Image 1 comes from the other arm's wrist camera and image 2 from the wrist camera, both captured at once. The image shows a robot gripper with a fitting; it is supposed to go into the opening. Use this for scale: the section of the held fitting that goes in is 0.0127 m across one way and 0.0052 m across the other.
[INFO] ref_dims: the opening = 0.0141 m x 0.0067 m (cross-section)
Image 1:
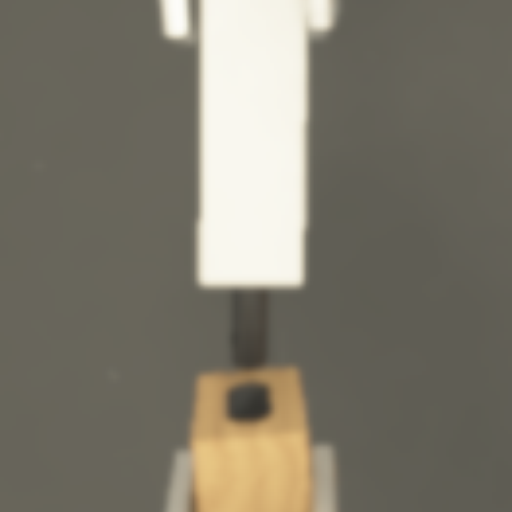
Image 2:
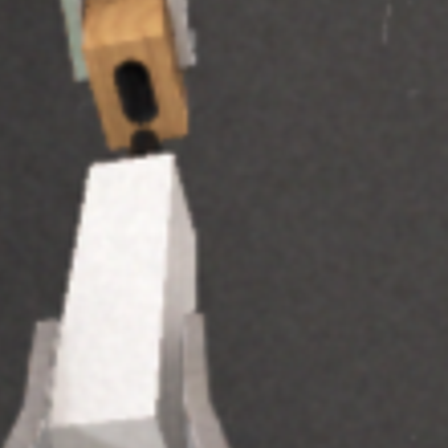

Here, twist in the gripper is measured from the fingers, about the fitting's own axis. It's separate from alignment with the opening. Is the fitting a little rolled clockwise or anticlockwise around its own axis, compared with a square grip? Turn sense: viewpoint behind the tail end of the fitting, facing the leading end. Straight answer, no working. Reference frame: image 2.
Anticlockwise
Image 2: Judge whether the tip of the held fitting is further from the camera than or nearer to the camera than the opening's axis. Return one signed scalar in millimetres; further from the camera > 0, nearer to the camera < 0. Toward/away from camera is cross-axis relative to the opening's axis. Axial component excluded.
12.0
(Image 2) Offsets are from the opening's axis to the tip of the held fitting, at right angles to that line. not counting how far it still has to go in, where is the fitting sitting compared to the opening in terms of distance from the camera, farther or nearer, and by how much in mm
farther, 12.0 mm
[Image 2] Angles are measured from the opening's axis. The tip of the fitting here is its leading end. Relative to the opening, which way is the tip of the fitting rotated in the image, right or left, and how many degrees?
Right, 4 degrees
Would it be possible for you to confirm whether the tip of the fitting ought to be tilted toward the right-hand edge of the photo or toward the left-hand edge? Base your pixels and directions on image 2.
It ought to be tilted toward the left-hand edge.
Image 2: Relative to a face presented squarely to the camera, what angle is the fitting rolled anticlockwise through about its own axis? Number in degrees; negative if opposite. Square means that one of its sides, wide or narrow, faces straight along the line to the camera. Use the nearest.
18
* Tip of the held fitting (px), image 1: (248, 355)
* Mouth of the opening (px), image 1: (248, 401)
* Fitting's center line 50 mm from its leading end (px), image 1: (252, 29)
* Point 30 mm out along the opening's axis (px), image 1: (234, 194)
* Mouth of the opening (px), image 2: (136, 92)
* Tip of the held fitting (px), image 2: (149, 154)
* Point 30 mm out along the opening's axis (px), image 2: (137, 195)
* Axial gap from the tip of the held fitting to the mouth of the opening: 2.1 mm
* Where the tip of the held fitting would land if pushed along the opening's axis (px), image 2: (149, 148)
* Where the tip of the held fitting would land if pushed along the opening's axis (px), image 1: (249, 368)
